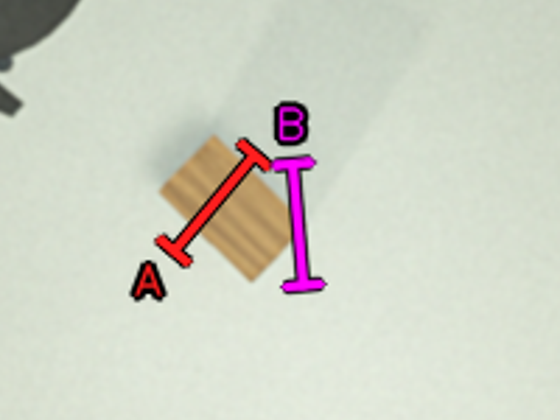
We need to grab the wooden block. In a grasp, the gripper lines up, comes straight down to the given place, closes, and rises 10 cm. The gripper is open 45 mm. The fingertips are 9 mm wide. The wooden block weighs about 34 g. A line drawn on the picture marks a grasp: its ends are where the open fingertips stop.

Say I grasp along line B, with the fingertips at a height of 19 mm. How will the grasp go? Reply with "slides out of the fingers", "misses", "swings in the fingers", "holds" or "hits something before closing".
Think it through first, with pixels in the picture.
Open fingertips: (292, 163) and (303, 285)
Way in: clear.
The fingers overlap it by 25 mm from their tips.
They meet a corner or a slope.
That's too steep for friction to hold.
Answer: slides out of the fingers
